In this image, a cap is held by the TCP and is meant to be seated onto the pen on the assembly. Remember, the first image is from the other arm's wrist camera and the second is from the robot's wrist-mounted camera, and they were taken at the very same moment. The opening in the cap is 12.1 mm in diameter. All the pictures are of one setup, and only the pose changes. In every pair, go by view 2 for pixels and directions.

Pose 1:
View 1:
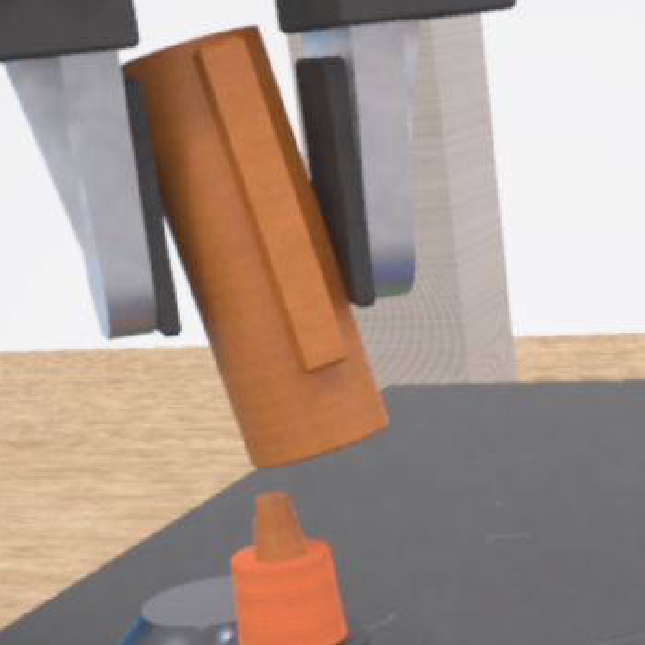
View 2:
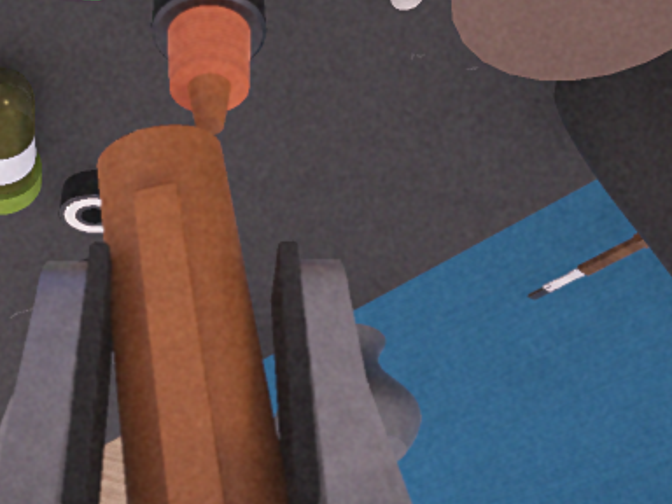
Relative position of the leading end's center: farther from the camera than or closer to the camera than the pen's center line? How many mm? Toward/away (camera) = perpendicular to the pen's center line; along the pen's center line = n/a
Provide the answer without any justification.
0.4 mm farther

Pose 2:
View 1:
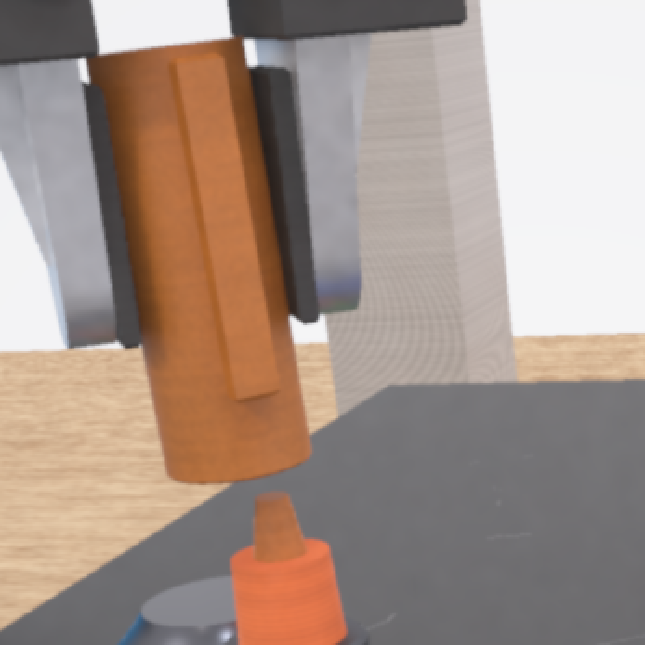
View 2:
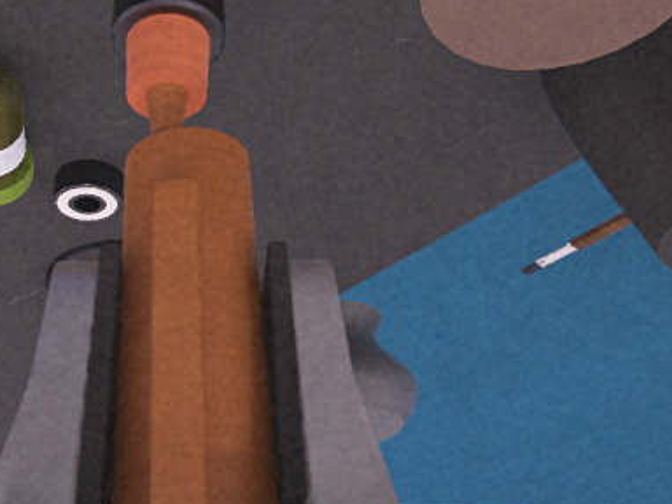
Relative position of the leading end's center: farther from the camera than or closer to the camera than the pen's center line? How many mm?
0.0 mm

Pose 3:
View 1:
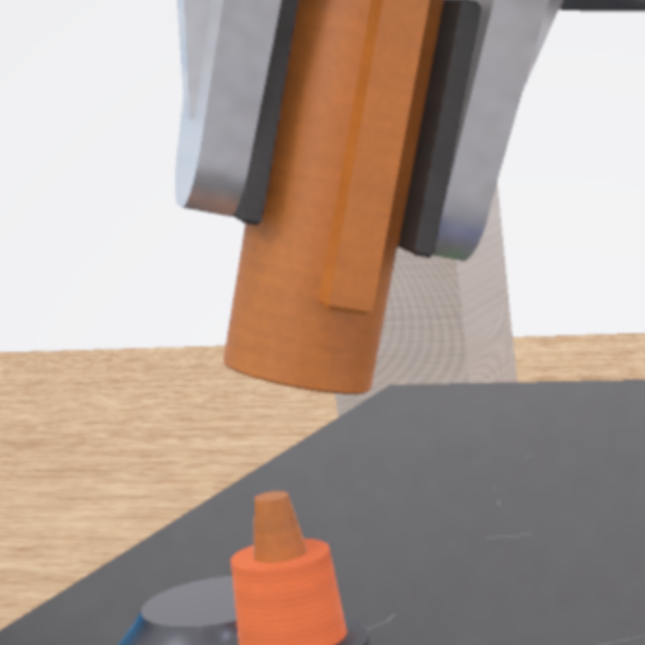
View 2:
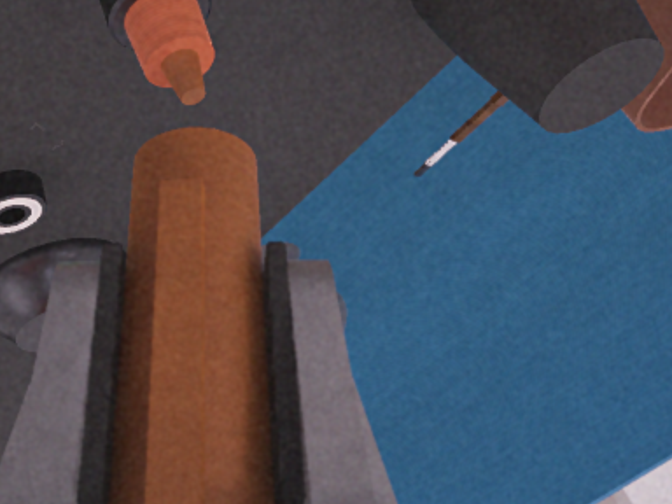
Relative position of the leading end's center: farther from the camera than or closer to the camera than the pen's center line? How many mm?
4.5 mm closer

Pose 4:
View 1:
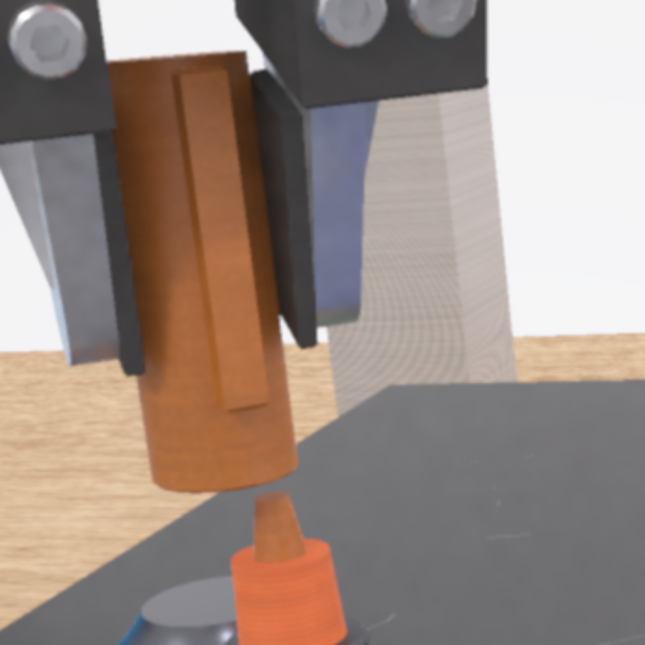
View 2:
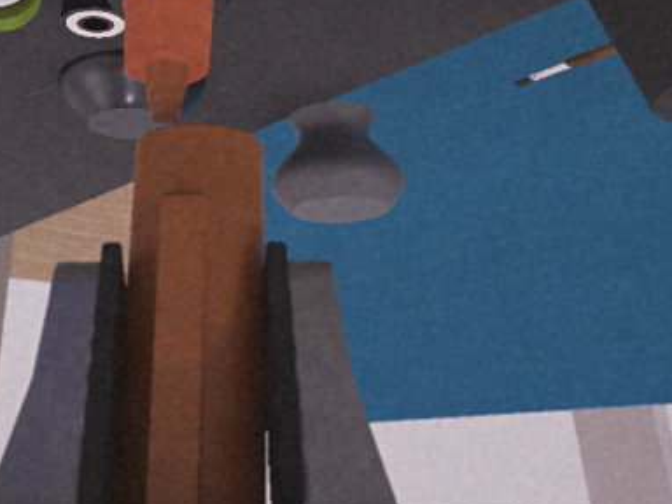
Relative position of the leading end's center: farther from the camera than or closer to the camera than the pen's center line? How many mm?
0.8 mm farther

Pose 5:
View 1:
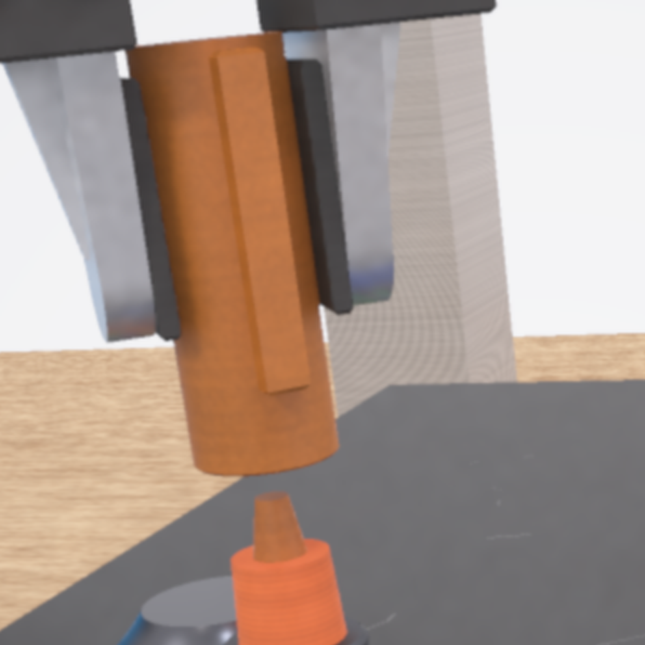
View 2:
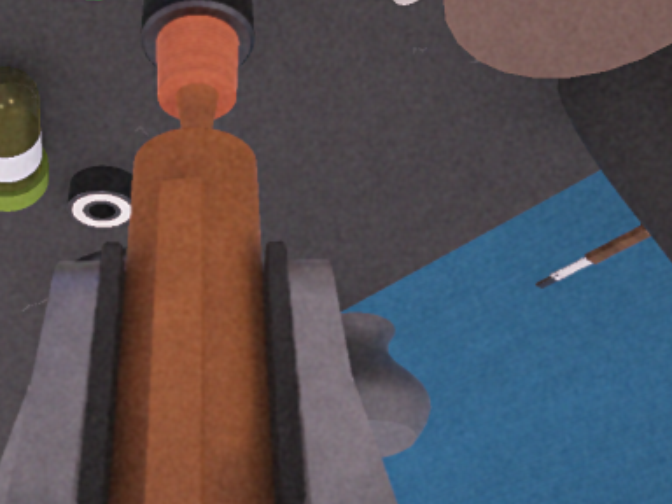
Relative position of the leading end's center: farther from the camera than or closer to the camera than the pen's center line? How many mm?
0.0 mm

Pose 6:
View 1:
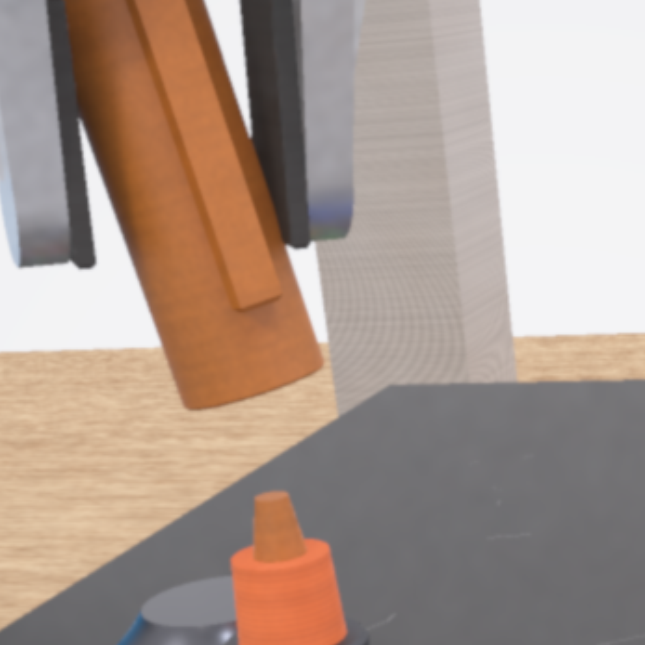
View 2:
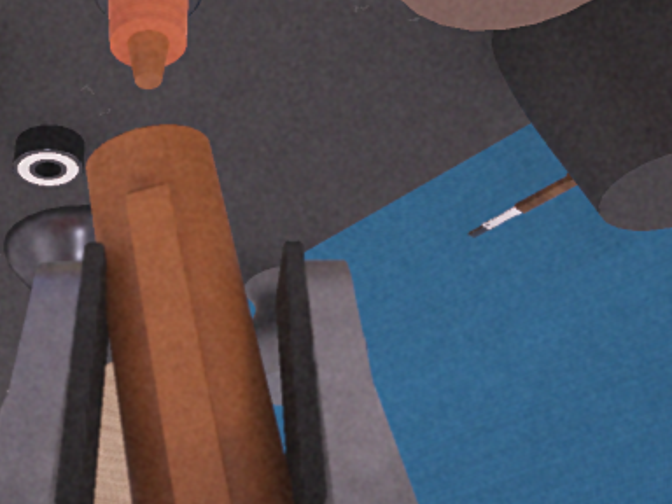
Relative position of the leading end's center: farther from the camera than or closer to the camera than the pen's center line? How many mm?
0.2 mm closer
